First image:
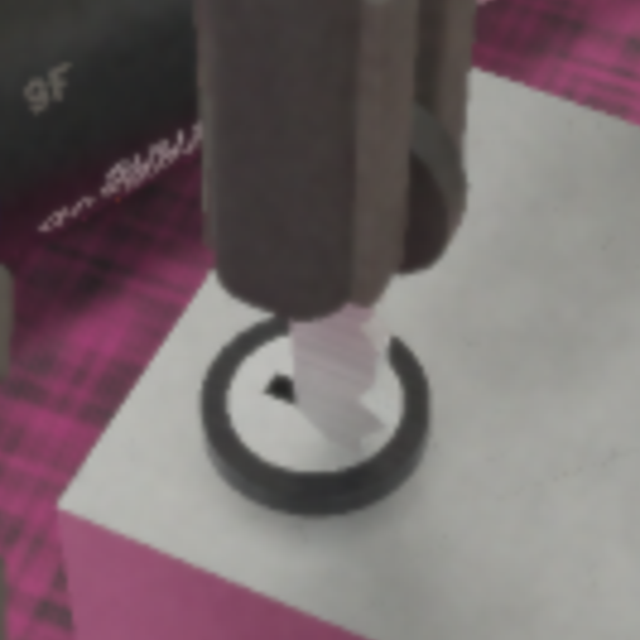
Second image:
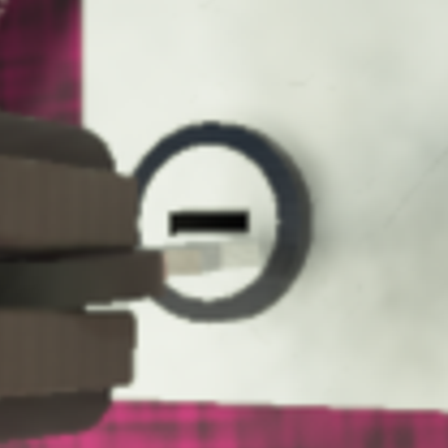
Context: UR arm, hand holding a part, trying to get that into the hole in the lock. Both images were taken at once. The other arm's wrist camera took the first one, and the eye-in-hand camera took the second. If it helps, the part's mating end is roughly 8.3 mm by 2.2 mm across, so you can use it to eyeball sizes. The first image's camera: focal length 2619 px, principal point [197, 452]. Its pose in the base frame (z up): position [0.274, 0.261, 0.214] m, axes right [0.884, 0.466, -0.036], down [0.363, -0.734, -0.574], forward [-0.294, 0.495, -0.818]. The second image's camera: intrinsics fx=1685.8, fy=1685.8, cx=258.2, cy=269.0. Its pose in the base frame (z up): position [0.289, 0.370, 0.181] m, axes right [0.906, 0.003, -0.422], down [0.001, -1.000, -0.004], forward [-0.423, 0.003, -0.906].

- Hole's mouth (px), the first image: [315, 401]
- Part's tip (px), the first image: [349, 436]
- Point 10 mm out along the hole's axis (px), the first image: [315, 326]
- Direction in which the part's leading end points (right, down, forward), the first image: [0.07, 0.52, 0.85]
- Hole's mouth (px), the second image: [207, 222]
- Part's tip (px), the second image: [244, 251]
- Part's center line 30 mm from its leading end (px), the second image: [74, 272]
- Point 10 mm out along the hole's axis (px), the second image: [156, 219]
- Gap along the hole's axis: 1 mm
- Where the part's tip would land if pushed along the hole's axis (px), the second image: [250, 252]
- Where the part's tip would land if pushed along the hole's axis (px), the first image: [349, 445]

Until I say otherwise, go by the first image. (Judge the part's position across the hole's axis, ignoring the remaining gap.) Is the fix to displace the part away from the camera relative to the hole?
Yes

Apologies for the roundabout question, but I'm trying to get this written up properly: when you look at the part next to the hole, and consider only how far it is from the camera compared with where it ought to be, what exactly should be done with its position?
Move it farther from the camera

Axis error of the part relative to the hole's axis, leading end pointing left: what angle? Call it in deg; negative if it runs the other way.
-1.7

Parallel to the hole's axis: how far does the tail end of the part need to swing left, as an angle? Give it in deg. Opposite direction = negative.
-1.7

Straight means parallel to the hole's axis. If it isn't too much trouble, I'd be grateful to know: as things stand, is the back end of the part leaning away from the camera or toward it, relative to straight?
Toward

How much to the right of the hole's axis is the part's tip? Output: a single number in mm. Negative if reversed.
3

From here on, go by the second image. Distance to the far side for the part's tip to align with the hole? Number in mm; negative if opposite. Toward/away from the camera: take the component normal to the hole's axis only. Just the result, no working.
5
